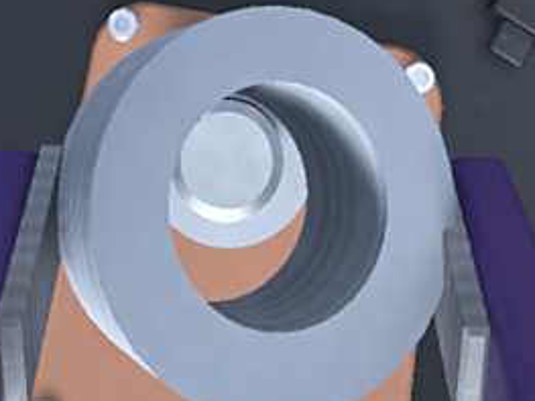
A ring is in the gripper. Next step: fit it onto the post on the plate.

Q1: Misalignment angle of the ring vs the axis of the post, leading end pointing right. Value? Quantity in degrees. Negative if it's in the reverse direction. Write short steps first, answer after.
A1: Leading end at [215, 193]
10 mm back along its center line: [246, 197]
If it were straight, that would be at [212, 201]
The difference has a component of 33.0 px right
At about 10.86 px/mm, that's 33.0 / 10.86 = 3.0 mm
Its tail end leans asin(3.0 / 10) = 17° that way, so its leading end points left
Answer: -17

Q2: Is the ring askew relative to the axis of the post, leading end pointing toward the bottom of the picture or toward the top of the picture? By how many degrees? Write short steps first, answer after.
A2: Leading end at [215, 193]
10 mm back along its center line: [246, 197]
If it were straight, that would be at [212, 201]
The difference has a component of 3.3 px toward the top of the picture
At about 11.71 px/mm, that's 3.3 / 11.71 = 0.3 mm
Its tail end leans asin(0.3 / 10) = 2° that way, so its leading end points toward the bottom of the picture
Answer: Down, 2 deg

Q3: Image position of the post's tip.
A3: [226, 160]

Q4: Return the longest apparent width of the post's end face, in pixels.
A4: 98 px

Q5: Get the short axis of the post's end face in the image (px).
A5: 91 px

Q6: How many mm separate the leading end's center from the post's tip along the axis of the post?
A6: Hard to tell from nearly end-on: probably 59 to 79 mm. A look from the side would settle it.

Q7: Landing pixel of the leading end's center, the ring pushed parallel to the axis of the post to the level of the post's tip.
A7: [226, 160]

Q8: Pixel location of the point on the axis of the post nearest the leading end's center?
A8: [216, 193]
